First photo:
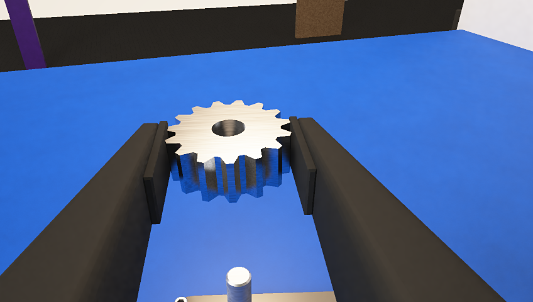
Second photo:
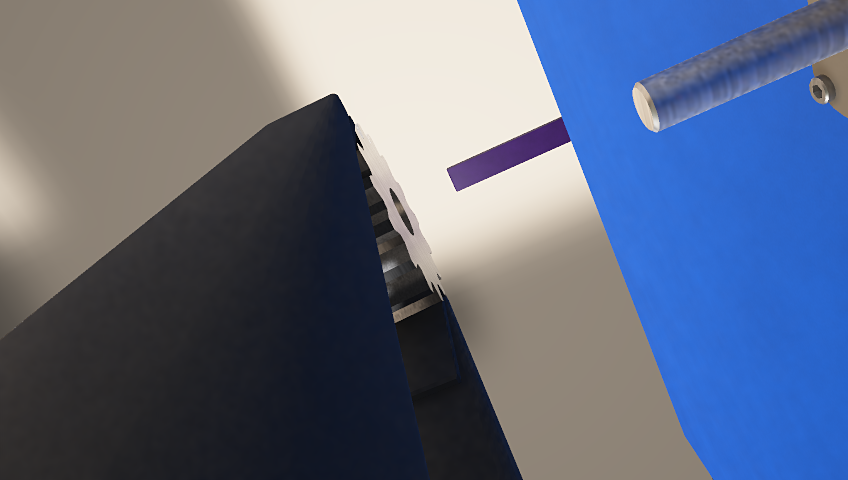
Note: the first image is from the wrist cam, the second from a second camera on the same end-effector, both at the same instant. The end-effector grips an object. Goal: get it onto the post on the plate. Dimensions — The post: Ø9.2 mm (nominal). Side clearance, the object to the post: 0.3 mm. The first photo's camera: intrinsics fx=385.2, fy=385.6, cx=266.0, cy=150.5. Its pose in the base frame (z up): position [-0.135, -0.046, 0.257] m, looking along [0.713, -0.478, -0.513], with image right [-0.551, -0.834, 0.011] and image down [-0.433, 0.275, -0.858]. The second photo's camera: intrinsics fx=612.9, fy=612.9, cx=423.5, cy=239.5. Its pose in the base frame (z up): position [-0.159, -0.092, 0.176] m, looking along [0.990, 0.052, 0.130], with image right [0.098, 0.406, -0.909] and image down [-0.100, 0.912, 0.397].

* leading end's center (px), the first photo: (231, 164)
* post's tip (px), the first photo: (238, 275)
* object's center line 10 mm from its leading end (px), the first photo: (229, 136)
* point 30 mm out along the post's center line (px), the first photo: (236, 210)
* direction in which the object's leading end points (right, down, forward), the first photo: [0.02, 0.84, 0.55]
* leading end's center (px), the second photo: (401, 211)
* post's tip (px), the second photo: (642, 109)
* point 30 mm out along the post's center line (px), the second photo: (480, 181)
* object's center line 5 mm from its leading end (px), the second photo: (378, 223)
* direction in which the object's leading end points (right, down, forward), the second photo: [0.89, -0.44, -0.11]
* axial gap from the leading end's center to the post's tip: 4.56 cm
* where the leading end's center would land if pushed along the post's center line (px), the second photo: (636, 107)
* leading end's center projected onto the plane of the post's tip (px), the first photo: (235, 268)

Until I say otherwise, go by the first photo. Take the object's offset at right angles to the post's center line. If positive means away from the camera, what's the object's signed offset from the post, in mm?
+3.3 mm

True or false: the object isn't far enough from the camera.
False

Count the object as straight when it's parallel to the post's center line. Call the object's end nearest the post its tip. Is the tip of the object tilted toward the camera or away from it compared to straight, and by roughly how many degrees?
Away from the camera, 2°

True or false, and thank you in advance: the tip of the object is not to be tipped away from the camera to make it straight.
True
